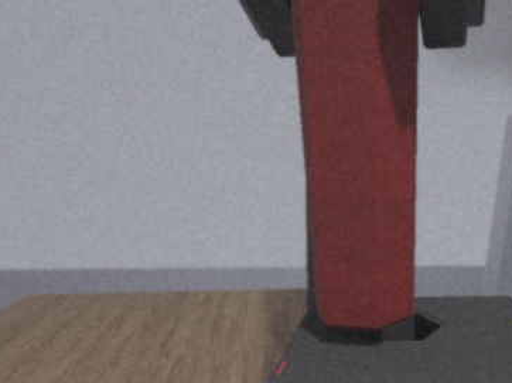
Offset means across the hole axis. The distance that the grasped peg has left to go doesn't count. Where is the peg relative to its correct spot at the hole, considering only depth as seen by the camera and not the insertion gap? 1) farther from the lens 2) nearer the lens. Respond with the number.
2
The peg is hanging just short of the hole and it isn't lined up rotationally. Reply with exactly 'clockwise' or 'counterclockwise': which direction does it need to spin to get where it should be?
counterclockwise
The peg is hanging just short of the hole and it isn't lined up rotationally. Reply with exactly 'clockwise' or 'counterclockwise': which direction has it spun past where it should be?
clockwise
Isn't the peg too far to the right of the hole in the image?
No
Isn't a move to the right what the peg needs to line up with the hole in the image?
Yes
